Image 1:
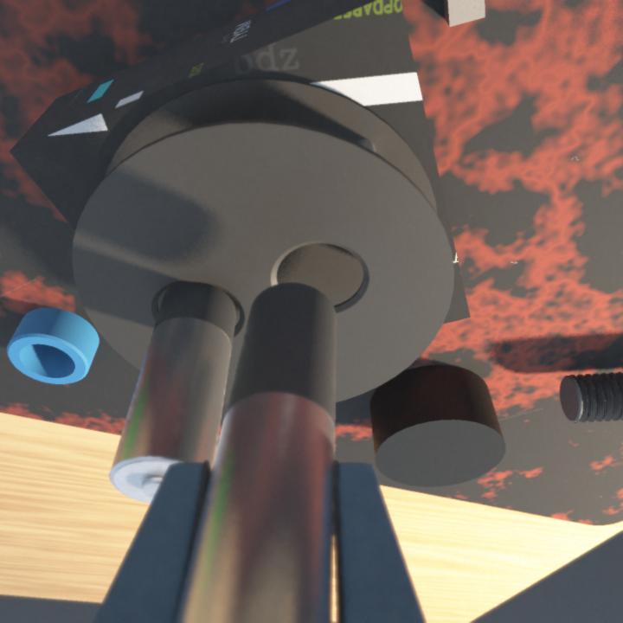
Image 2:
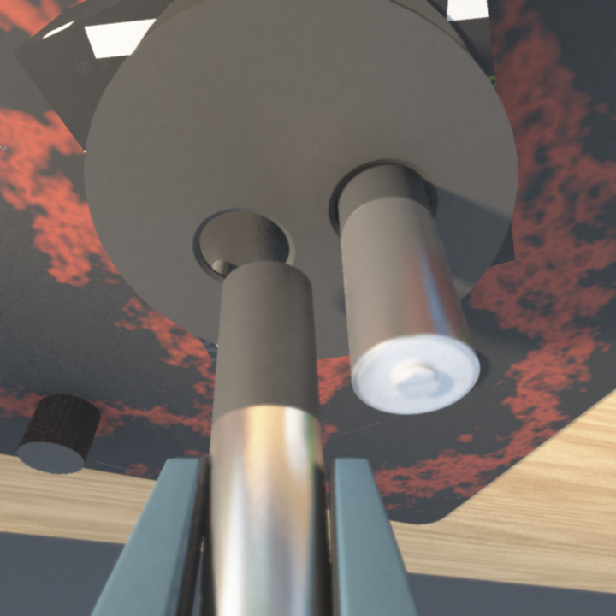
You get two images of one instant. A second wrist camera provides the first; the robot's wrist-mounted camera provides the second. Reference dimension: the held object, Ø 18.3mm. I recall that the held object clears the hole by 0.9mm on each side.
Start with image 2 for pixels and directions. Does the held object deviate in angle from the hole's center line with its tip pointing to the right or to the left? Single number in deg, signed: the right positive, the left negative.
-4
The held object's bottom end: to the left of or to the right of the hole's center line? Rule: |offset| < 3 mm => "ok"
right
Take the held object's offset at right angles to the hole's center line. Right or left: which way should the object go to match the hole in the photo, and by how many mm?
Left, 5.8 mm
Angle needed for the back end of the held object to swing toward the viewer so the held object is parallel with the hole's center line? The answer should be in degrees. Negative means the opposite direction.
7
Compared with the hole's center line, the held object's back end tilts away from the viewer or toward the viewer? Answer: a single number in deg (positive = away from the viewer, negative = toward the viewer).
7
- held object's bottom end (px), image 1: x=293, y=317
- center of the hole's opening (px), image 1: x=320, y=280
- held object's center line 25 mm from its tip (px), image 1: x=282, y=405
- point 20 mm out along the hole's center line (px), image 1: x=321, y=345
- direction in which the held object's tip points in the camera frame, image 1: [0.05, -0.60, 0.80]
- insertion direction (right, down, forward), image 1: [0.00, -0.70, 0.72]
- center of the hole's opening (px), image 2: x=244, y=251
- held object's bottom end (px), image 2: x=267, y=290
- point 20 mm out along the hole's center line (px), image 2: x=234, y=315
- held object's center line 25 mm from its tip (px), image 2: x=267, y=399
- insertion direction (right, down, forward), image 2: [0.00, -0.70, 0.72]
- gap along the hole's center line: 12.4 mm
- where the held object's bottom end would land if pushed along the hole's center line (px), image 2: x=270, y=252
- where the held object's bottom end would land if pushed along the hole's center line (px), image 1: x=294, y=279
